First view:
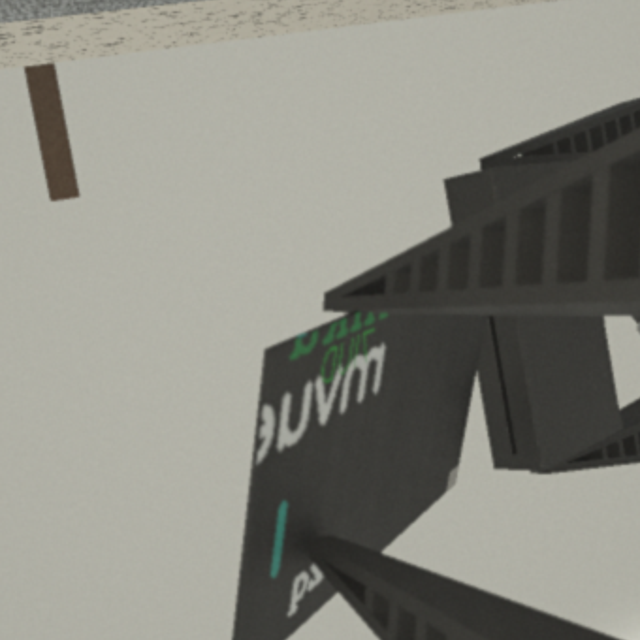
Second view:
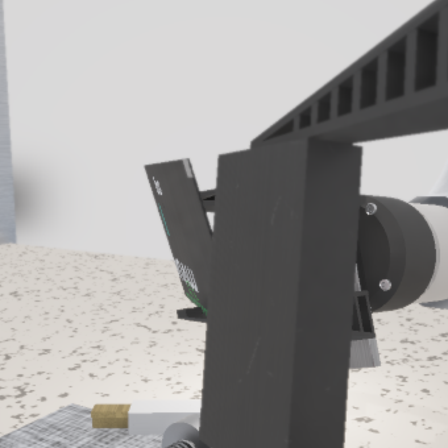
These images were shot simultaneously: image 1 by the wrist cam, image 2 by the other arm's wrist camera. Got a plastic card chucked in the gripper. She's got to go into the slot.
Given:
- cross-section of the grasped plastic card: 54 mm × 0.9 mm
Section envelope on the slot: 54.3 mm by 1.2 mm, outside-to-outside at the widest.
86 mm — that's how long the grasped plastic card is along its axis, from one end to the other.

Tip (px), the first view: (474, 372)
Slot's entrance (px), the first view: (493, 336)
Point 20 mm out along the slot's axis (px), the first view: (440, 353)
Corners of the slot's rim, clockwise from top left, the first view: (471, 223), (476, 222), (515, 449), (510, 449)
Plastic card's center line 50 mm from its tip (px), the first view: (366, 446)
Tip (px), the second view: (218, 257)
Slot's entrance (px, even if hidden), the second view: (232, 283)
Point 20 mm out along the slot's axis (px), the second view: (198, 276)
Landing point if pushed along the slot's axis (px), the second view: (239, 259)
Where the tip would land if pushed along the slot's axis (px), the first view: (503, 361)
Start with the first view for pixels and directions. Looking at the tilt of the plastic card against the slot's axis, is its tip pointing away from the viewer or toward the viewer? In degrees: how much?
Away, 11.1 deg
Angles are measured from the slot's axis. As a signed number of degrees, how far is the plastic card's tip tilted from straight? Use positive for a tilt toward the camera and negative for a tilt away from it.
-11.1°
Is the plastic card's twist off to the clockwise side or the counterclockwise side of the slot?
clockwise
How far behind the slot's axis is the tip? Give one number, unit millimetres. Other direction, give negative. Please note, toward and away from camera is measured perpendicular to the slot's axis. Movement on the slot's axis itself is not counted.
-0.2
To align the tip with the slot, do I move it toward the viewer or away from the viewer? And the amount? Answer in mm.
Away, 0.2 mm
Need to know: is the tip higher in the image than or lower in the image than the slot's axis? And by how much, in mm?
Lower, 6.1 mm
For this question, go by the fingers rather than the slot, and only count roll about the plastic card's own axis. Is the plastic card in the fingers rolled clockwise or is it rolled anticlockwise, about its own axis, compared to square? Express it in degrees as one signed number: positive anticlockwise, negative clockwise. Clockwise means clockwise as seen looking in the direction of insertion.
-13.0
